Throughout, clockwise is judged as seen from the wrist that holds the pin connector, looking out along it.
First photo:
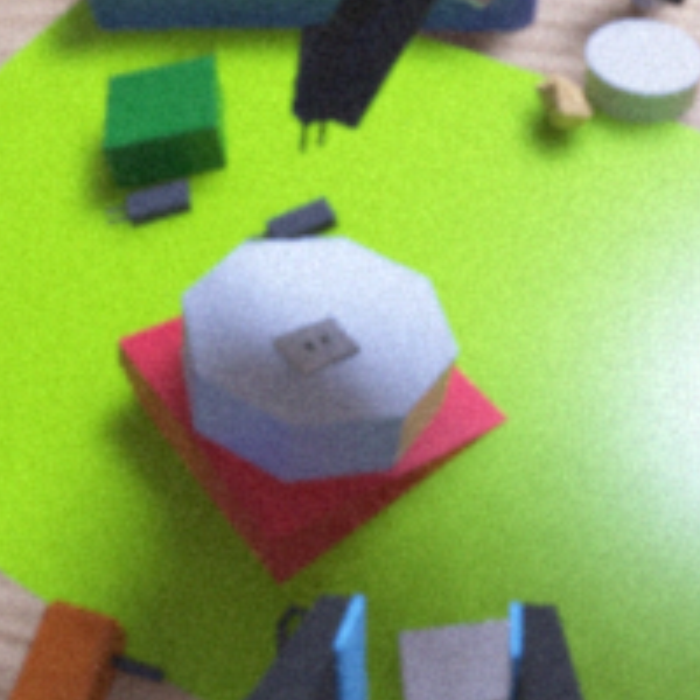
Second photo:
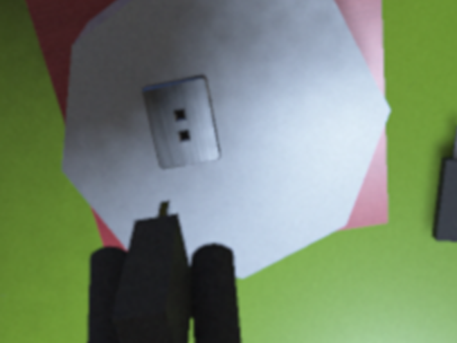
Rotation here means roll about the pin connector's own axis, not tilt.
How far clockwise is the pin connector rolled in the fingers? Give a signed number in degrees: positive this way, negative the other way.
-11

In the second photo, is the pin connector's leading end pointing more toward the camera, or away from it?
Away

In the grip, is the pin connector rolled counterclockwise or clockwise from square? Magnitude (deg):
Counterclockwise, 11 degrees
